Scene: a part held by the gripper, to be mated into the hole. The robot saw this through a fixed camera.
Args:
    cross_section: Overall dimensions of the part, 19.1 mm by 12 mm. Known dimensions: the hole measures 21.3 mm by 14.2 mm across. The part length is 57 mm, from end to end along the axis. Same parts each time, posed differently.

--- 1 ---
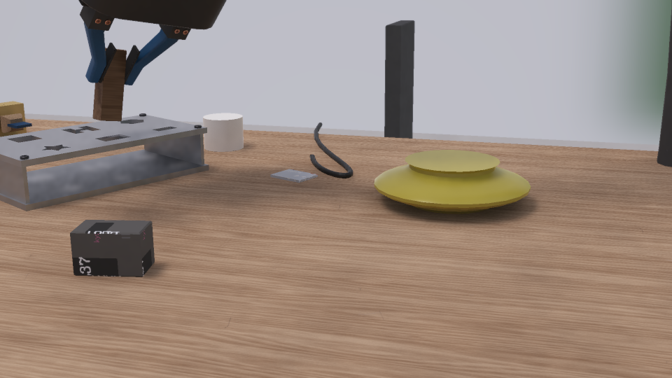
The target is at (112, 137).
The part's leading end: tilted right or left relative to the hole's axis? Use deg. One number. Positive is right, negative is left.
-8
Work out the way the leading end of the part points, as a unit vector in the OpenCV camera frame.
[-0.11, 0.98, 0.15]

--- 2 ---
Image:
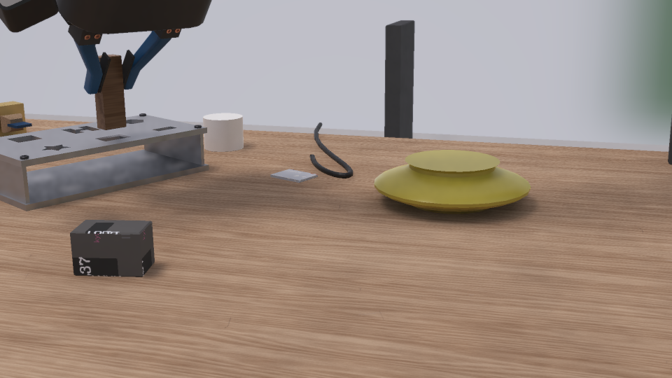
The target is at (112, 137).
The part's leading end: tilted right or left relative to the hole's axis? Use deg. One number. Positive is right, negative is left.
0
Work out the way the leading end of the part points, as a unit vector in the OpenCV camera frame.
[0.01, 0.96, 0.27]

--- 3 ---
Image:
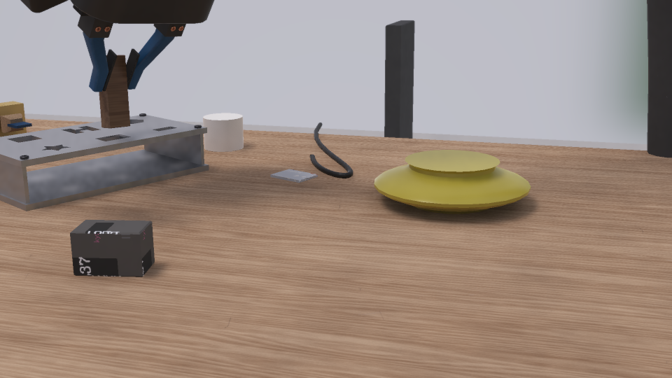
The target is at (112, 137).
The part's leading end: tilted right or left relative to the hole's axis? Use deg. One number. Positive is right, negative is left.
0
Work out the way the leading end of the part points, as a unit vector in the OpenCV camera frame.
[0.03, 0.98, 0.17]

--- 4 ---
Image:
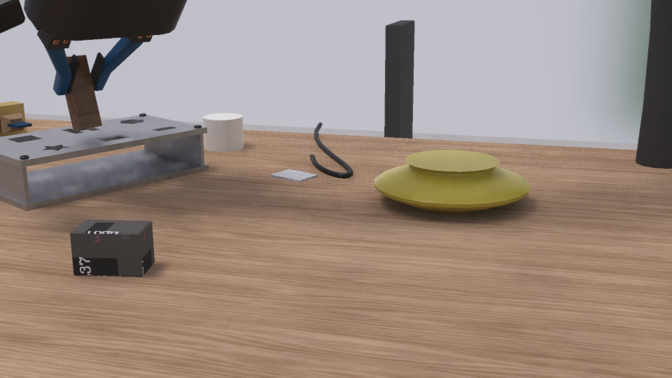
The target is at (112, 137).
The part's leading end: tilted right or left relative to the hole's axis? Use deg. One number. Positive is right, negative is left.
8
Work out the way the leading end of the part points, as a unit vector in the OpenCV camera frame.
[0.19, 0.97, 0.11]

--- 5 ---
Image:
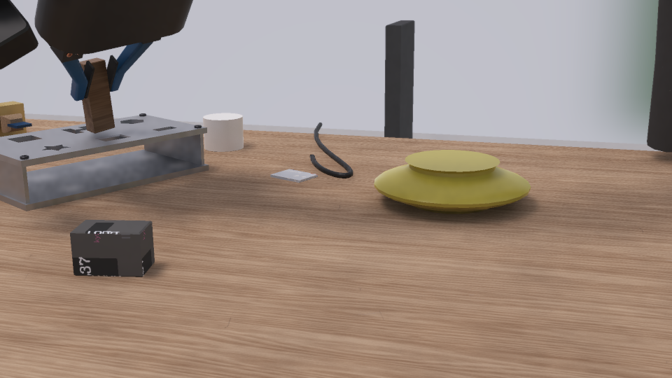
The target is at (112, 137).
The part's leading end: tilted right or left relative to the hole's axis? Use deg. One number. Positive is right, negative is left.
4
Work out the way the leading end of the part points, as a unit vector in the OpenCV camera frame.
[0.03, 0.92, 0.40]

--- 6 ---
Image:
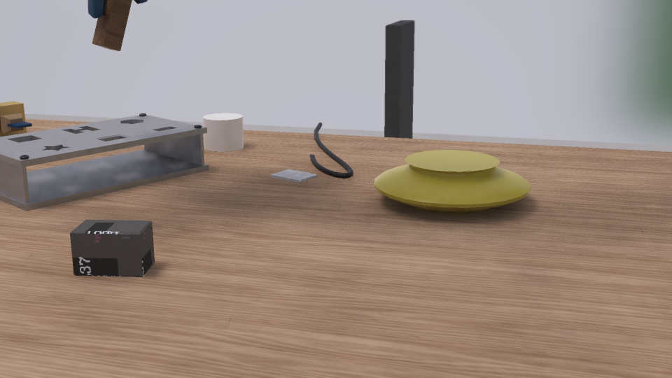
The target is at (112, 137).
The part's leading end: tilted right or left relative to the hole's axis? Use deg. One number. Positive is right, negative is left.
-17
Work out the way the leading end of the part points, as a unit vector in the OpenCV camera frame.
[-0.23, 0.97, 0.04]

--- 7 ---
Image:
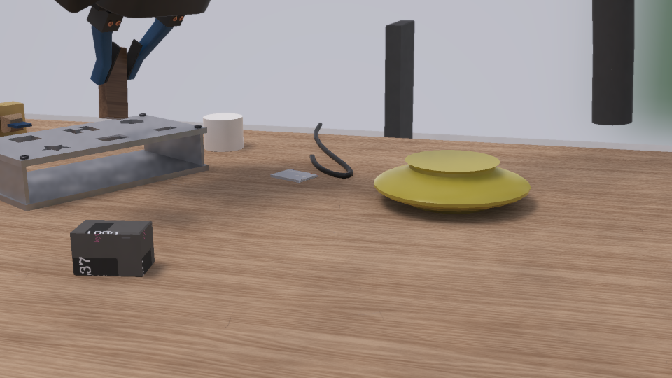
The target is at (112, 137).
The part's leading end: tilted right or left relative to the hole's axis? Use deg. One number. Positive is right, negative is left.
-3
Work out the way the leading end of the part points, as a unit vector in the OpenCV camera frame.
[0.03, 1.00, -0.03]

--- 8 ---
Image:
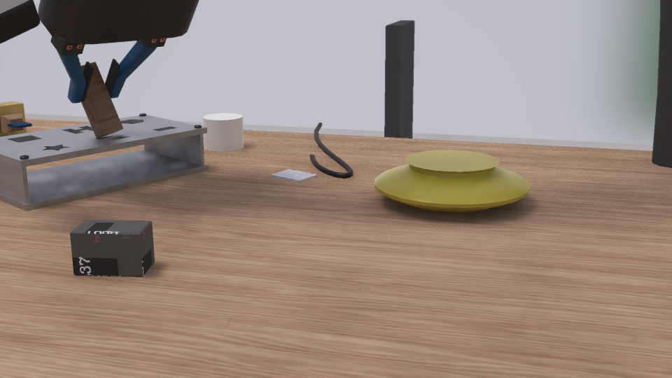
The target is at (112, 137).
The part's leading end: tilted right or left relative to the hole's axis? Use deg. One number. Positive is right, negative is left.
18
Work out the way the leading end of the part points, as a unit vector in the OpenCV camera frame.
[0.36, 0.92, 0.13]
